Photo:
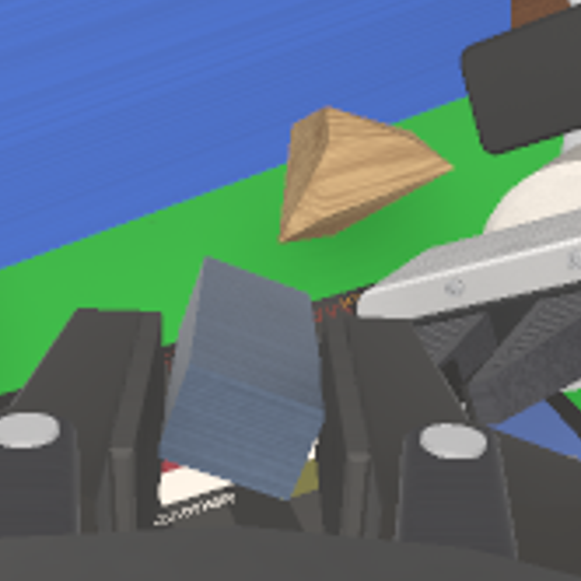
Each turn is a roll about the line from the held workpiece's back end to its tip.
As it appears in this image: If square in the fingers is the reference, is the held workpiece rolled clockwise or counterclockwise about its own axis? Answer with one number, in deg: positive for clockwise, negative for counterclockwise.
19
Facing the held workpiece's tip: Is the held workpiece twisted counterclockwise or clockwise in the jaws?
counterclockwise
